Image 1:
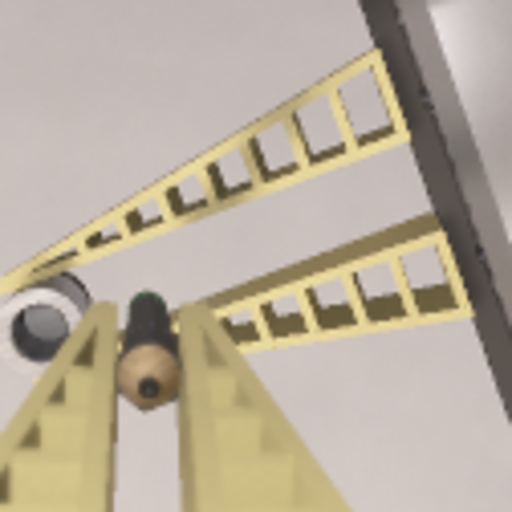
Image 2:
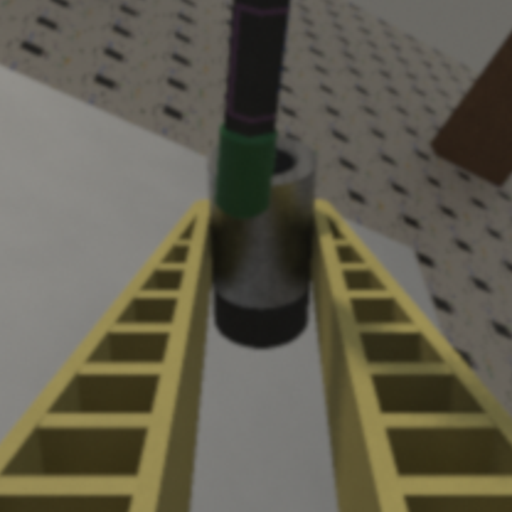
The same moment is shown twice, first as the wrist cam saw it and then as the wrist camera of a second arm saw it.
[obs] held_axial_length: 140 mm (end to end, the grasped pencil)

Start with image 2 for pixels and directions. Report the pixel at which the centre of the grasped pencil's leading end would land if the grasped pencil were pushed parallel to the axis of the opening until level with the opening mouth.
[241, 232]
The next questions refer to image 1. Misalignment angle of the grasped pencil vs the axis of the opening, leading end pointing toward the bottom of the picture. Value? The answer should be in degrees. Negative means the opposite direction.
6
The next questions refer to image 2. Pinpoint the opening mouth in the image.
[262, 158]
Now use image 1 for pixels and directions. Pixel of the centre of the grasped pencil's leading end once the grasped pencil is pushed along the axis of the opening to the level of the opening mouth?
[147, 306]
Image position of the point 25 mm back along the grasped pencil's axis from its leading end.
[147, 317]
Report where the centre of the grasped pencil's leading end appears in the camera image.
[147, 309]
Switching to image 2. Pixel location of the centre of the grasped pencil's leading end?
[241, 207]
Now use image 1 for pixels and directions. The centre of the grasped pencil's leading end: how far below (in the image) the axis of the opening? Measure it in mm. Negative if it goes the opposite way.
-6.1
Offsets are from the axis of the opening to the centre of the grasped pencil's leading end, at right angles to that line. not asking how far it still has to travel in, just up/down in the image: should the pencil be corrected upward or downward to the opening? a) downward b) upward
a
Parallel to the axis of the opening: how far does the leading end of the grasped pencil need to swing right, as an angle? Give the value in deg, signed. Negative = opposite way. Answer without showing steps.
0
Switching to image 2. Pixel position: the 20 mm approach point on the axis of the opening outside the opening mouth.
[262, 51]
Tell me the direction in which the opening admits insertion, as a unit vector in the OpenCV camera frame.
[0.00, 0.82, 0.57]
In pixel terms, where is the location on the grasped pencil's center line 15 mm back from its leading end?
[249, 117]
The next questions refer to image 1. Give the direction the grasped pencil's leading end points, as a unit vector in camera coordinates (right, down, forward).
[0.02, -0.10, 0.99]
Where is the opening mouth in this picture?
[39, 333]
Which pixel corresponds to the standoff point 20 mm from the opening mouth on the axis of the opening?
[31, 350]
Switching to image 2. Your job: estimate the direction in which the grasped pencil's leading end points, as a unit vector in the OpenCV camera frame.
[-0.09, 0.80, 0.60]
